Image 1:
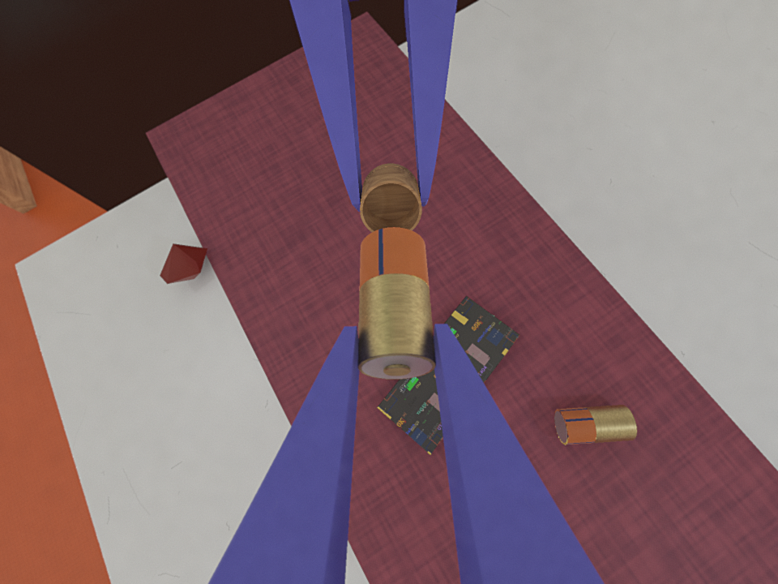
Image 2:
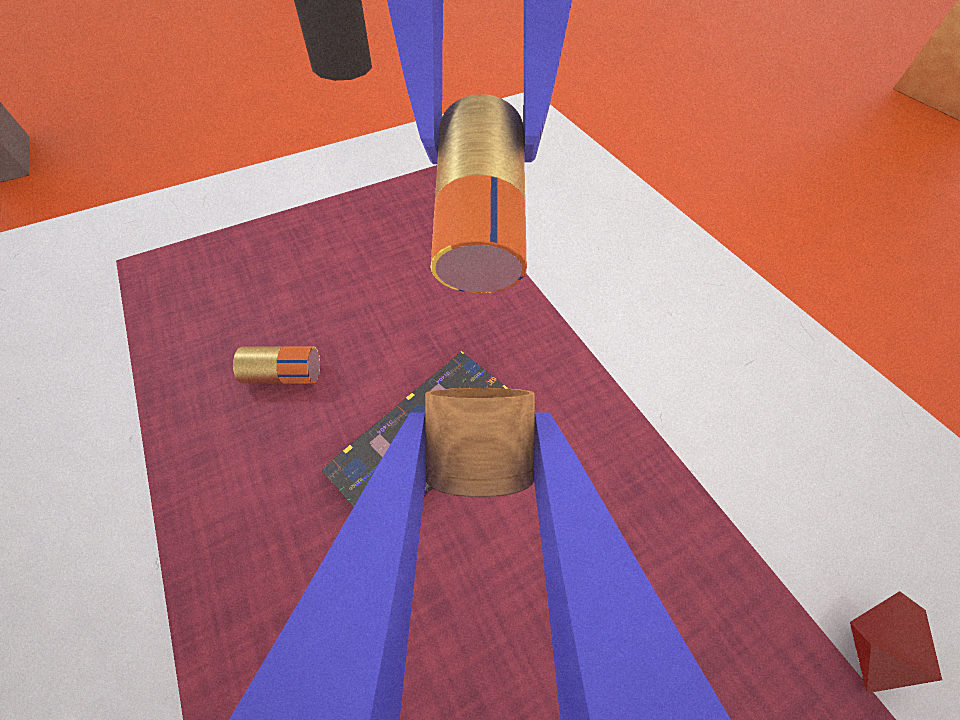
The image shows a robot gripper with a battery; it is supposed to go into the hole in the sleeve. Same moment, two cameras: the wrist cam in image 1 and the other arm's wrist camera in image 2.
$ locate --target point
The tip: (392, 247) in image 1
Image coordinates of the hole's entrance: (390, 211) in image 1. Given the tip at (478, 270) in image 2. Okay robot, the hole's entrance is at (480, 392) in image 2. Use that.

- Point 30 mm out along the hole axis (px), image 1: (391, 243)
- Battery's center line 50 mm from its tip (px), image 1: (396, 368)
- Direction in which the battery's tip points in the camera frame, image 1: [-0.02, -0.86, 0.51]
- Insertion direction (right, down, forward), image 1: [-0.01, -0.61, 0.79]
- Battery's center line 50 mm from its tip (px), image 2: (481, 131)
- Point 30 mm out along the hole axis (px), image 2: (480, 281)
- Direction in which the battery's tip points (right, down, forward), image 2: [-0.02, 0.94, -0.35]
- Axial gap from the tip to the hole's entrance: 32.9 mm
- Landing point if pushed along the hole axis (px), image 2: (478, 392)
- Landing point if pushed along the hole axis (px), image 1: (391, 212)

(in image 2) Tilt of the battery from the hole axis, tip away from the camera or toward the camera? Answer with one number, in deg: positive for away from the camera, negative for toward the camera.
-22

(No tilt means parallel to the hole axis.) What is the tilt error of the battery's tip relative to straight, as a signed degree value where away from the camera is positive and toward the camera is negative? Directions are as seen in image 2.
-22°
